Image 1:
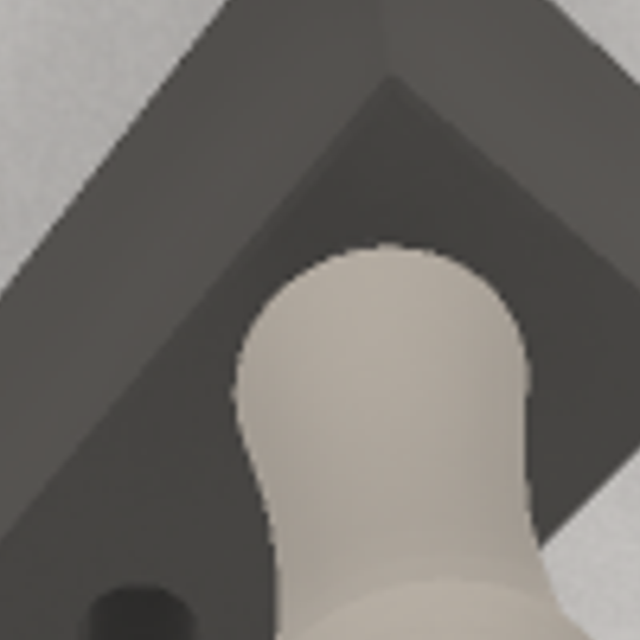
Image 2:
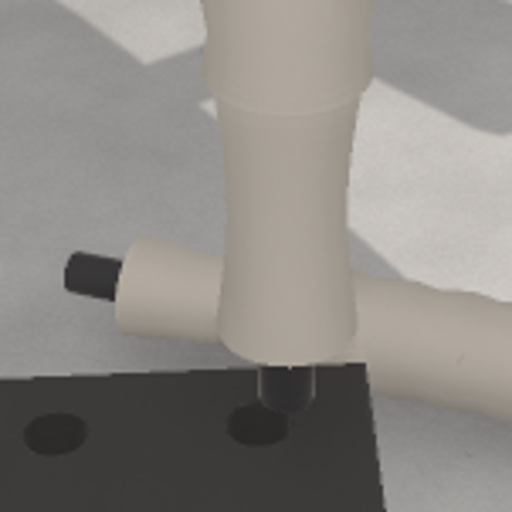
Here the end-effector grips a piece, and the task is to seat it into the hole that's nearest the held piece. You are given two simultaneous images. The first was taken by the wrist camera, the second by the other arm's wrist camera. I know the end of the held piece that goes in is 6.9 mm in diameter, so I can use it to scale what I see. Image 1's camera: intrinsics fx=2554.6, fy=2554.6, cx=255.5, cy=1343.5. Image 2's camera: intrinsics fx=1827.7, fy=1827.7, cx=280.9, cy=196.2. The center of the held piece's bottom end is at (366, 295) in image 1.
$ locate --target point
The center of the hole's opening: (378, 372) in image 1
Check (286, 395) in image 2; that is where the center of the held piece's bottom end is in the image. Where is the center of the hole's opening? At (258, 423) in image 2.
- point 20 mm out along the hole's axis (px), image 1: (394, 551)
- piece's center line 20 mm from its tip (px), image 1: (392, 472)
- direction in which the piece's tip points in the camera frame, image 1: [-0.04, -0.75, 0.66]
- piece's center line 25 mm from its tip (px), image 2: (287, 225)
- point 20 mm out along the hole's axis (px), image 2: (254, 287)
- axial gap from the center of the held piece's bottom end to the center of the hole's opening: 1 mm
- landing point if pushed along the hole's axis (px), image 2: (286, 400)
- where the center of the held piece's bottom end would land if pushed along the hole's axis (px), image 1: (366, 288)

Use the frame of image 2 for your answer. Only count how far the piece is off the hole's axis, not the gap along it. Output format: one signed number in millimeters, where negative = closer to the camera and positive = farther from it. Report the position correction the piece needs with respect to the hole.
-4

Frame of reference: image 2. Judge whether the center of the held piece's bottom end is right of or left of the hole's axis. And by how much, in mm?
3 mm right

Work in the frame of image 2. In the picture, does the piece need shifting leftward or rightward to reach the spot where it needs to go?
It needs shifting leftward.

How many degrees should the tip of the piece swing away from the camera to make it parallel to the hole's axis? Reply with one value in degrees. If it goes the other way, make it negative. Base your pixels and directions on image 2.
-1.2
